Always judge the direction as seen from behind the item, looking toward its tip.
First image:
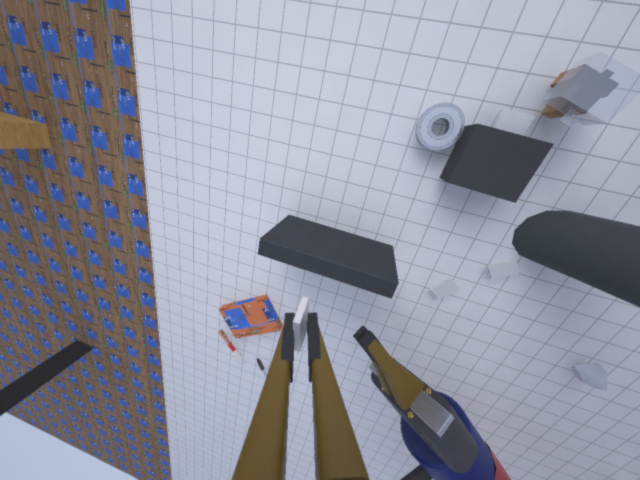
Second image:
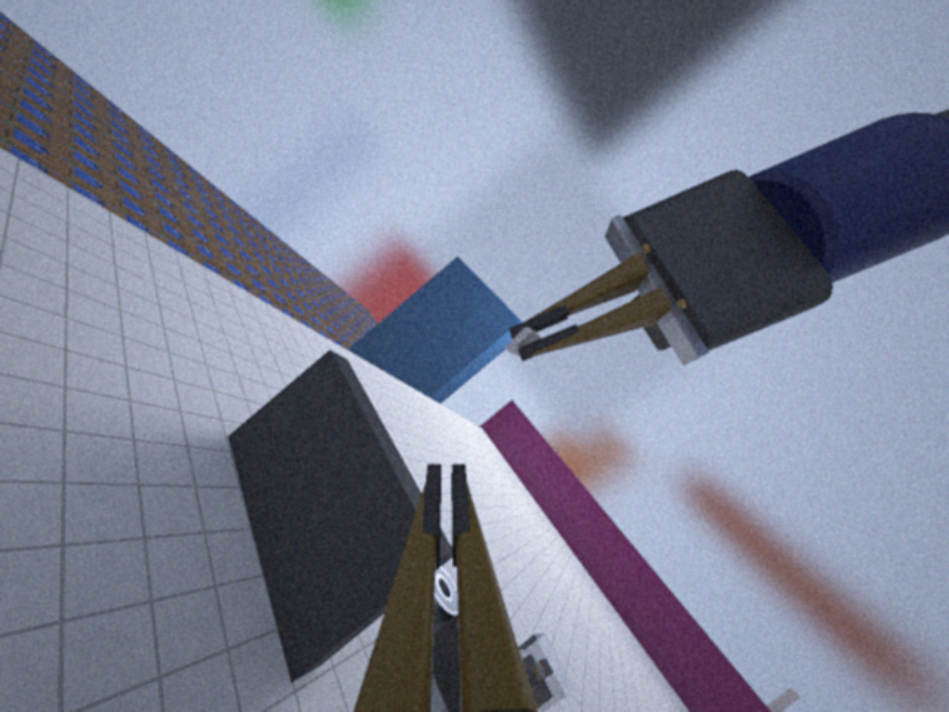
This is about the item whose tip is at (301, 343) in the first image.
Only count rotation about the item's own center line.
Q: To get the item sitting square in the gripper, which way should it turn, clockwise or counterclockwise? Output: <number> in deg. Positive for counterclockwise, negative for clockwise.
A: +16.9

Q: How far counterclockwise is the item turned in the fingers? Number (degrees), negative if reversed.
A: -16.9
